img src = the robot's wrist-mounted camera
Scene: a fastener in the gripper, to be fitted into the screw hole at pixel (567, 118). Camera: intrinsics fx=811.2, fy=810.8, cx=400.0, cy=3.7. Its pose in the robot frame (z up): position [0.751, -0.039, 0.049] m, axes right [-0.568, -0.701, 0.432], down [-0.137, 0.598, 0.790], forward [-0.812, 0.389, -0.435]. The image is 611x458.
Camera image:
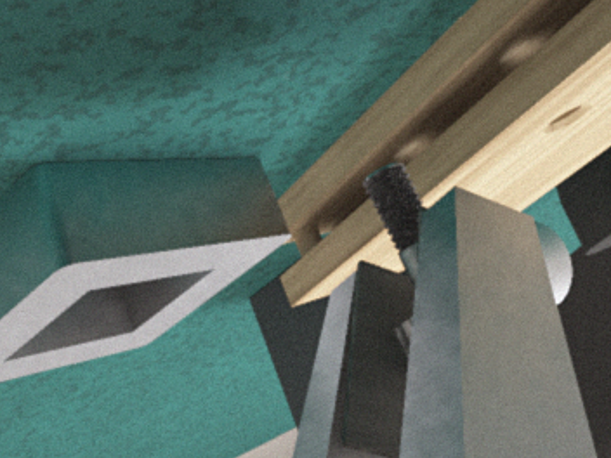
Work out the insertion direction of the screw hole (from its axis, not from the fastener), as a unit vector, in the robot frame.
[0.00, 0.00, -1.00]
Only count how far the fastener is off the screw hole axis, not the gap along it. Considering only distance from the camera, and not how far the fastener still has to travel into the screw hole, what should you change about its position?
Move it farther from the camera
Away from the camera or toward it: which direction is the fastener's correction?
Away from the camera.
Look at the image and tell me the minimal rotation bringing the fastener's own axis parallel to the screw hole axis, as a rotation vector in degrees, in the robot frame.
[0, 3, 0]
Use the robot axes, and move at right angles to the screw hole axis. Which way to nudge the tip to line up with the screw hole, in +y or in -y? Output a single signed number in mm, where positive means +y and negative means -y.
-12.3
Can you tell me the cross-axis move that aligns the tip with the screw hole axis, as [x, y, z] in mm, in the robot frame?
[-37.1, -12.3, 0.0]
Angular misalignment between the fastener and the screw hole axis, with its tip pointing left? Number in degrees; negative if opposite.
1
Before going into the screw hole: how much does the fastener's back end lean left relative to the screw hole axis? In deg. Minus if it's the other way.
-1
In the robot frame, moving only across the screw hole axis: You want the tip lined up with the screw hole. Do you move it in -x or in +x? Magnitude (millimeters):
-x, 37.1 mm
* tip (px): (382, 172)
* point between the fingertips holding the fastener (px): (425, 248)
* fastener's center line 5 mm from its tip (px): (400, 207)
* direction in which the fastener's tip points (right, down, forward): [-0.46, -0.80, 0.39]
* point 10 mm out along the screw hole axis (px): (601, 173)
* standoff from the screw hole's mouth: 1.4 mm
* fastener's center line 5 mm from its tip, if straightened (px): (399, 208)
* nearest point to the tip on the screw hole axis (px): (572, 125)
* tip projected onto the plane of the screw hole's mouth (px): (378, 163)
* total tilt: 3 degrees
